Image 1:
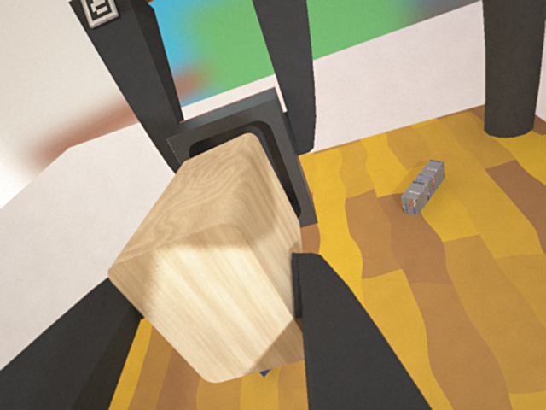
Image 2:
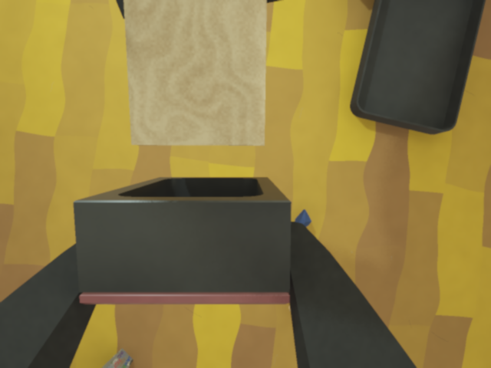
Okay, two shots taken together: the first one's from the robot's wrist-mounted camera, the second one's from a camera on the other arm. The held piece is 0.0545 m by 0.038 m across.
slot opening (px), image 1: (248, 184)
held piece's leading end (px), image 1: (243, 197)
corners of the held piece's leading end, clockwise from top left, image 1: (178, 164), (253, 129), (302, 228), (235, 252)
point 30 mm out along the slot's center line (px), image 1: (243, 216)
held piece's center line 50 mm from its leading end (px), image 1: (228, 268)
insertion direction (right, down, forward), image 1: [0.00, -0.53, 0.85]
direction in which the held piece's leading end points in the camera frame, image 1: [0.02, -0.50, 0.87]
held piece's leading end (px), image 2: (204, 144)
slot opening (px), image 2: (203, 184)
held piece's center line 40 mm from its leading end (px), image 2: (202, 29)
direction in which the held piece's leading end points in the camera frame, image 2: [0.00, 0.99, 0.15]
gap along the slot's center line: 1.52 cm
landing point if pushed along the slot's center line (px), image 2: (204, 185)
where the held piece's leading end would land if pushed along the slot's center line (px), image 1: (245, 183)

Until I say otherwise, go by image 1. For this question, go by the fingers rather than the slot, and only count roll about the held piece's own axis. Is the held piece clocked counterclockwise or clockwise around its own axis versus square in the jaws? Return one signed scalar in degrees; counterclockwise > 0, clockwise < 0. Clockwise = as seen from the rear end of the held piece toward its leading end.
24

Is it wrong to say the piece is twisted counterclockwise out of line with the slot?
No

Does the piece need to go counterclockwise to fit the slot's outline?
No

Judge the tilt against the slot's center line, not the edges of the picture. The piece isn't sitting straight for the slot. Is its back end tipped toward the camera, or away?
Toward

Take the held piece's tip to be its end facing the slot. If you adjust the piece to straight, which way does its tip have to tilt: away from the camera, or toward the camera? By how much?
Toward the camera, 2 degrees

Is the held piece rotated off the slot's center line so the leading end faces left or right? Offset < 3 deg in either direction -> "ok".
ok

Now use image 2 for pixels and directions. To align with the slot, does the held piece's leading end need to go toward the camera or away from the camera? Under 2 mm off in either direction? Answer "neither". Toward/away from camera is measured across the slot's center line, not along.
neither

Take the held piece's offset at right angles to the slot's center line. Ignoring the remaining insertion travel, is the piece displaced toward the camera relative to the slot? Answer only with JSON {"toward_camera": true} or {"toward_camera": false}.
{"toward_camera": true}
